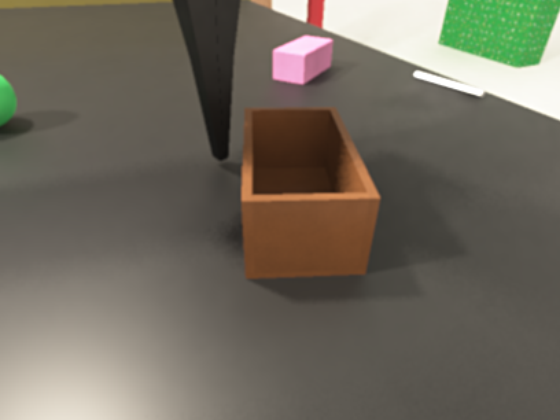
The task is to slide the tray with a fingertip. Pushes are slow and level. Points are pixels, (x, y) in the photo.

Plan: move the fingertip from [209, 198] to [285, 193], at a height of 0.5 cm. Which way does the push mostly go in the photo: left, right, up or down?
right

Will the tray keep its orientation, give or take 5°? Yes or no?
No
